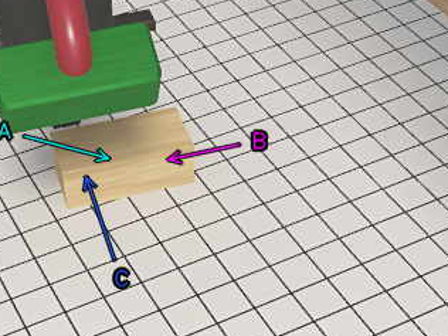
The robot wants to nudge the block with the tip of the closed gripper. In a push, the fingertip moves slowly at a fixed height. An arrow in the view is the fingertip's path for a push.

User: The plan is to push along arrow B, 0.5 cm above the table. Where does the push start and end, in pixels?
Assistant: From (239, 144) to (168, 159)

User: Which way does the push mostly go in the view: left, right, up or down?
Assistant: left

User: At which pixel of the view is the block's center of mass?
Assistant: (122, 157)

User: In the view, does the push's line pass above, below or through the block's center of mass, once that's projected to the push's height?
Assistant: Through it

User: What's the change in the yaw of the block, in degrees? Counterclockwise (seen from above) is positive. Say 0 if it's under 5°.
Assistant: 0
